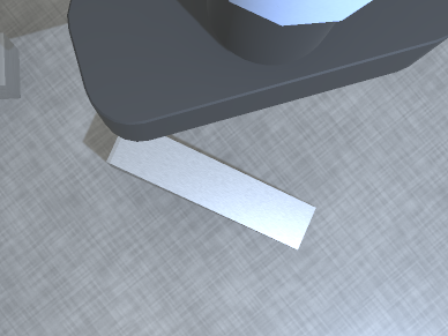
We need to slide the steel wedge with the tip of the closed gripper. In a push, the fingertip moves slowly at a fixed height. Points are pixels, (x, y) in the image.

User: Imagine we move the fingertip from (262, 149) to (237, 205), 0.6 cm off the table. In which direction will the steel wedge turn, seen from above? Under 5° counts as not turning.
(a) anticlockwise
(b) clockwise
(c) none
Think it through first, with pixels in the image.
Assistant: In the image, it goes mostly down.
The center of mass is at (189, 175).
The push's line passes right of the center of mass.
Pushing down, right of the center of mass, turns it clockwise.
Answer: b
